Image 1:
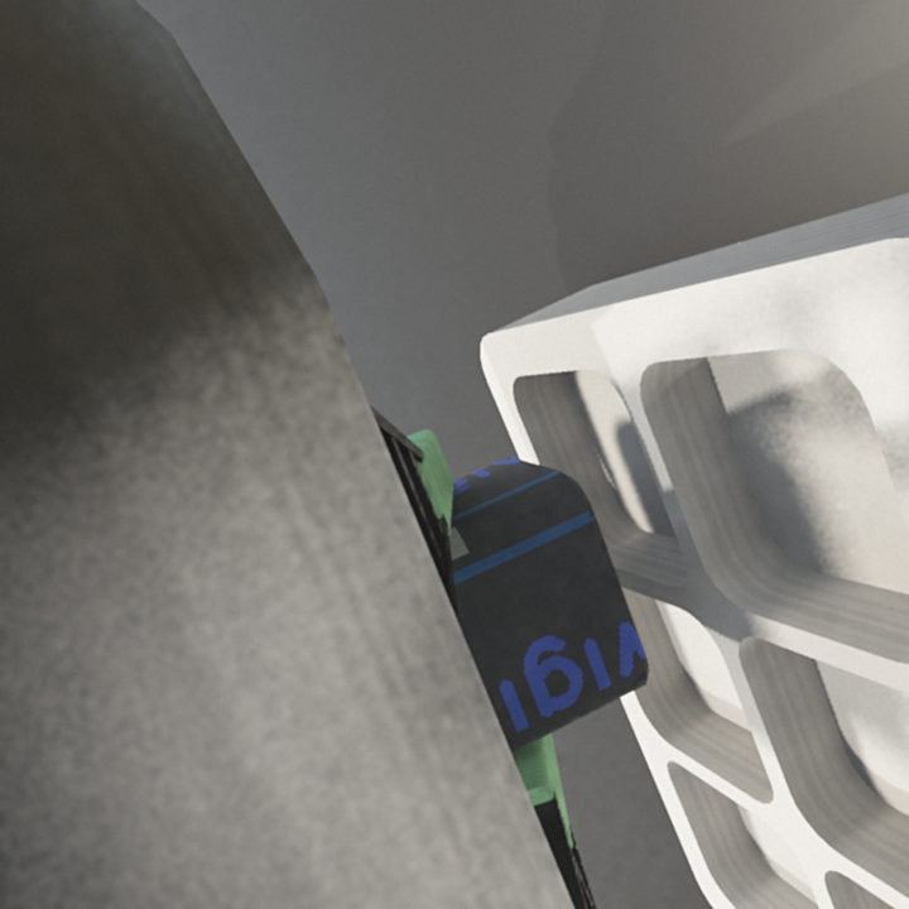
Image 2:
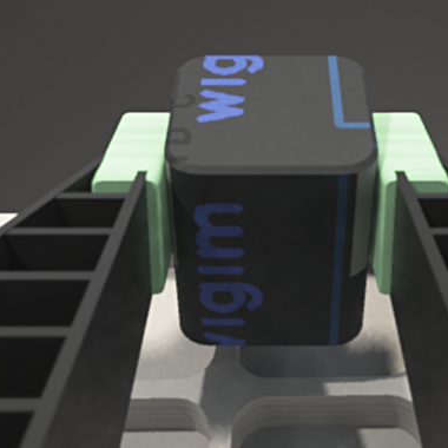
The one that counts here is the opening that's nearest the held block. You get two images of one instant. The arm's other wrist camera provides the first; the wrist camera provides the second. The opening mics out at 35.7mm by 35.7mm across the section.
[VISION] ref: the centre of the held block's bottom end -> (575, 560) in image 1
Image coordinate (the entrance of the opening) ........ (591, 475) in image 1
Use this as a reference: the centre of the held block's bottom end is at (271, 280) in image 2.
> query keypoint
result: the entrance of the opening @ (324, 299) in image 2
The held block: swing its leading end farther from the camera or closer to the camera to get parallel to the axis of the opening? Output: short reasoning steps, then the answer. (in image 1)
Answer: If it were straight, the held block would be seen about 69° from end-on
It's seen about 75° from end-on
Its tail end leans 75 - 69 = 6° farther from the camera, so its leading end points closer to the camera
Answer: Farther
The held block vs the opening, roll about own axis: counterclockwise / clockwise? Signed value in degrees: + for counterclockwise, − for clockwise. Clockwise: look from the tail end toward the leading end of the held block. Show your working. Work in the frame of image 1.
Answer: Across its leading end, its midline runs from (540, 466) to (609, 650)
Matched to the opening, that would run from (541, 466) to (608, 649)
So it's rolled about 1° counterclockwise
Answer: +1
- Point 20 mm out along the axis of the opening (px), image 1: (485, 533)
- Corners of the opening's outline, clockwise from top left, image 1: (503, 377), (610, 366), (699, 596), (577, 555)
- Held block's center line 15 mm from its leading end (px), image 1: (490, 600)
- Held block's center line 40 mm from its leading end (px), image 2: (271, 114)
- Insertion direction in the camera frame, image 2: [0.04, 0.73, 0.68]
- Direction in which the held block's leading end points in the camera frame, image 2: [0.00, 0.81, 0.59]
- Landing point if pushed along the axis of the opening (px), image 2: (272, 306)
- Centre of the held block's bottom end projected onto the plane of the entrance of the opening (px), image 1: (619, 534)
